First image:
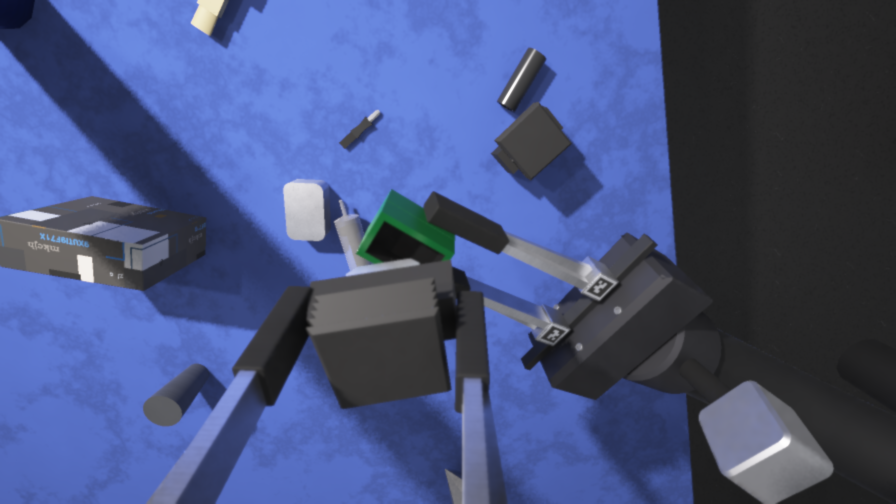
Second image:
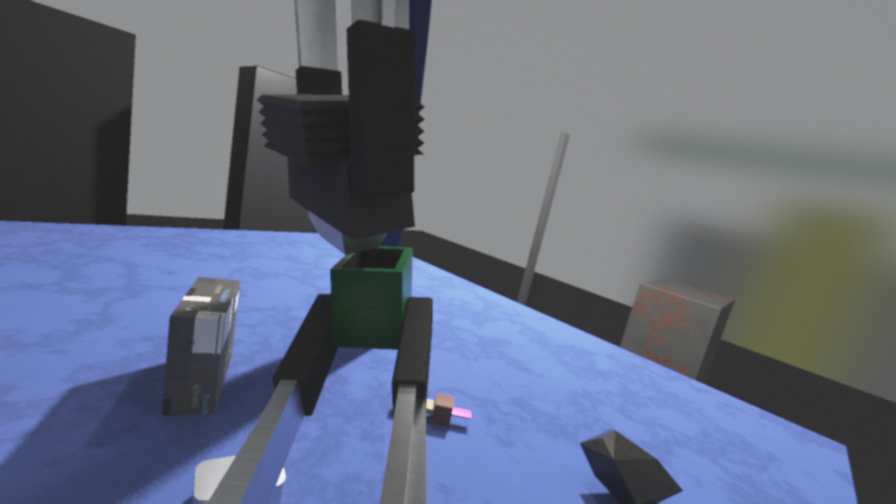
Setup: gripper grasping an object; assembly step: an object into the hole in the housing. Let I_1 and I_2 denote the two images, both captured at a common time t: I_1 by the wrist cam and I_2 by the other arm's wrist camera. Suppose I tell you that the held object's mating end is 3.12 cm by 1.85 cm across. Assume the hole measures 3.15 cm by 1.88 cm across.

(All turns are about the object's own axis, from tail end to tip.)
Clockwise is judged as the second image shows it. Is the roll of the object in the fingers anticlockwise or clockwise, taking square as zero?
Anticlockwise
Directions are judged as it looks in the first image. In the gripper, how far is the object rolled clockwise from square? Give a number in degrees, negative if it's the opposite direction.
-6.7
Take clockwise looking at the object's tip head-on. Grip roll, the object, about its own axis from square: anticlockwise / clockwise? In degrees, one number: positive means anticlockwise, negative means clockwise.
-6.7
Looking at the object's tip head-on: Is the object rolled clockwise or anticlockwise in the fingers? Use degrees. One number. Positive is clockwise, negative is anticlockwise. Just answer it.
6.7
